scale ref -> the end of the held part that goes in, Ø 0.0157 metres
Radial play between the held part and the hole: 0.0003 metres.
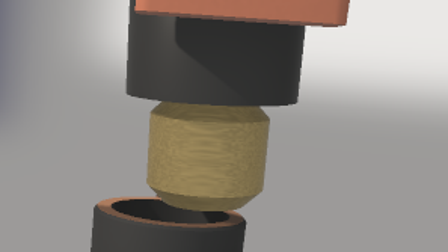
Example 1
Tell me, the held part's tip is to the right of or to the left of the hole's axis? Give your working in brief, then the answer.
Tip at (203, 201), hole at (170, 210)
Gap along the axis ≈ 1.7 mm
Pushed straight in, it lands at (201, 214)
Its miss has a component of 31.8 px to the right
Scale that way ≈ 7.34 px/mm
Offset = 31.8 / 7.34 = 4.3 mm
Final answer: Right
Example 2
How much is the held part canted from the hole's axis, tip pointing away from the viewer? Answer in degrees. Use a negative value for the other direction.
3
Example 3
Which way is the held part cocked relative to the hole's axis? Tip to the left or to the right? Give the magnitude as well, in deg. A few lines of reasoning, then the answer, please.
Tip at (203, 201)
20 mm back along its center line: (214, 49)
If it were straight, that would be at (220, 49)
The difference has a component of 6.0 px to the left
At about 7.8 px/mm, that's 6.0 / 7.8 = 0.8 mm
Its tail end leans asin(0.8 / 20) = 2° that way, so its tip points to the right
Final answer: Right, 2°
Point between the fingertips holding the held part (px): (225, 24)
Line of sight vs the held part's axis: 78°
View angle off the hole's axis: 79°
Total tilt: 3°
